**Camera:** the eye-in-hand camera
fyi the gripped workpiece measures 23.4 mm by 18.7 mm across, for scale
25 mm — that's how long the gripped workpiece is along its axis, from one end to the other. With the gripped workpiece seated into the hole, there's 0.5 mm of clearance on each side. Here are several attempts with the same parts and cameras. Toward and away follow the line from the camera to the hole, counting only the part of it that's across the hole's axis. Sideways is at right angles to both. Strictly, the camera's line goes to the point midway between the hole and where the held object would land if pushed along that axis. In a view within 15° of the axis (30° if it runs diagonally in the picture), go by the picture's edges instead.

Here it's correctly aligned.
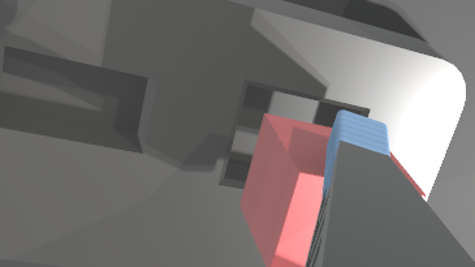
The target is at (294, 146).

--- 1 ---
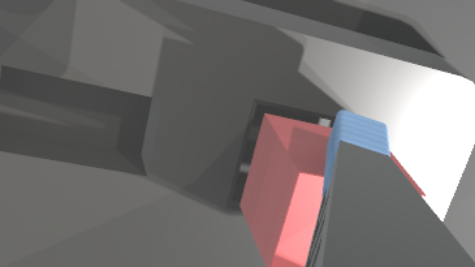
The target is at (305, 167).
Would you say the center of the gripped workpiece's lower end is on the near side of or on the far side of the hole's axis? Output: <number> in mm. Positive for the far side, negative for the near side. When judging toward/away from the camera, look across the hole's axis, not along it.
0
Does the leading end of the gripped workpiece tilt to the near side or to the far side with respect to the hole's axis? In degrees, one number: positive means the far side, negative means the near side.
0.1
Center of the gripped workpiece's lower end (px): (309, 171)
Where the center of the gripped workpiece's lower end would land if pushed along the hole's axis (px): (307, 168)

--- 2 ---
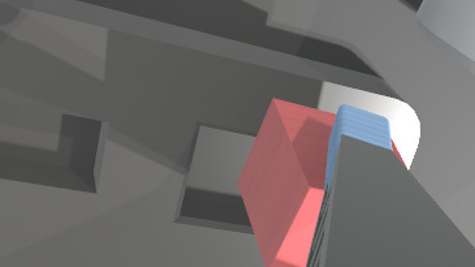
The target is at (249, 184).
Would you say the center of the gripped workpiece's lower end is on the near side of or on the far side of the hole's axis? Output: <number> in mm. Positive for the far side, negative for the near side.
-6
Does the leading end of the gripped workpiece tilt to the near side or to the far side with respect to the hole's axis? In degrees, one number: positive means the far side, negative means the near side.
-11.6
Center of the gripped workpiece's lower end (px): (311, 153)
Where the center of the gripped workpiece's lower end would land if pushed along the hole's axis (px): (295, 128)

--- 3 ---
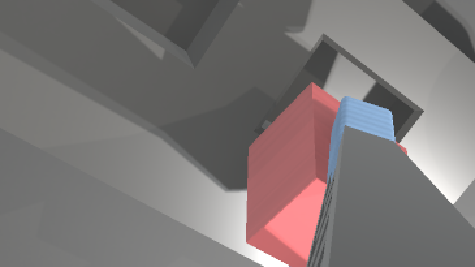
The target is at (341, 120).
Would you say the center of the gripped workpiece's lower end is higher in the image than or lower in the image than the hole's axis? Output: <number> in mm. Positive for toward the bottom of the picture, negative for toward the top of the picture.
2
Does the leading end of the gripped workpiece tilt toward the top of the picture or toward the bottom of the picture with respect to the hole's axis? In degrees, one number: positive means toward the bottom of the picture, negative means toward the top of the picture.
-15.2
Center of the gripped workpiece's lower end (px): (328, 147)
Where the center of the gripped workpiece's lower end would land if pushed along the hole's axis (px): (319, 135)

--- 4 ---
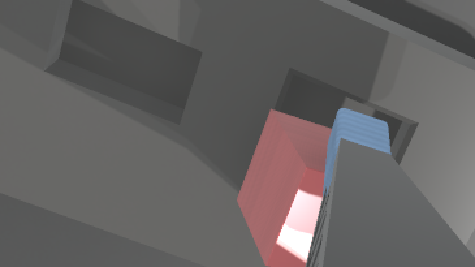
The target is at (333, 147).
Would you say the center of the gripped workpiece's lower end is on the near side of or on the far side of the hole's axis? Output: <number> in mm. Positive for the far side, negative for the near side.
3
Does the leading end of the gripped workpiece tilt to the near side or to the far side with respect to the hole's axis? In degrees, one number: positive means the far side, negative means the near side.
-5.1
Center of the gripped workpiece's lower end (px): (309, 171)
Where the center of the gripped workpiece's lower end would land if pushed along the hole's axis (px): (310, 162)

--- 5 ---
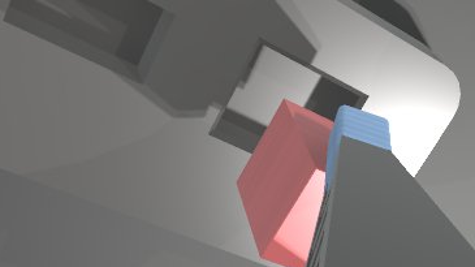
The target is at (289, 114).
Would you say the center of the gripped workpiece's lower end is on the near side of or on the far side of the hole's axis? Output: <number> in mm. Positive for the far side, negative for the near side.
2
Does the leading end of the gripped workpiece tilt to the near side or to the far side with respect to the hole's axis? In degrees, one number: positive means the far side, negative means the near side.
-2.1
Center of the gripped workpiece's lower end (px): (312, 164)
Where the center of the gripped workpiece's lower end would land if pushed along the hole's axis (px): (289, 124)

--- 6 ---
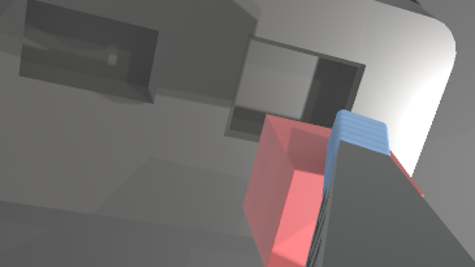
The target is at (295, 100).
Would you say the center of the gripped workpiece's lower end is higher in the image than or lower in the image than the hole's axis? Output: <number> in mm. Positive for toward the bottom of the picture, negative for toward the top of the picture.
3
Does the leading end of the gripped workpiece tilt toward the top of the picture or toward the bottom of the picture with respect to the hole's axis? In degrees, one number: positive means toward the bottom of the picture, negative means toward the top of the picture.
1.6
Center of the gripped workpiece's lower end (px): (312, 173)
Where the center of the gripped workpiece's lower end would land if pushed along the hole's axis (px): (278, 117)

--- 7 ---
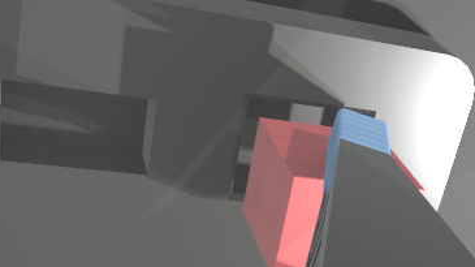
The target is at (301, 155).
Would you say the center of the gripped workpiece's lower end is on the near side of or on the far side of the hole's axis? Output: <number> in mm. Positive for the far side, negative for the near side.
0
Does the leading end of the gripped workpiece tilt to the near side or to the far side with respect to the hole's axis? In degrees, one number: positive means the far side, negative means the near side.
0.1
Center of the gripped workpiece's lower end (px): (309, 171)
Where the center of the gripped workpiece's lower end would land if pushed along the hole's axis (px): (300, 156)
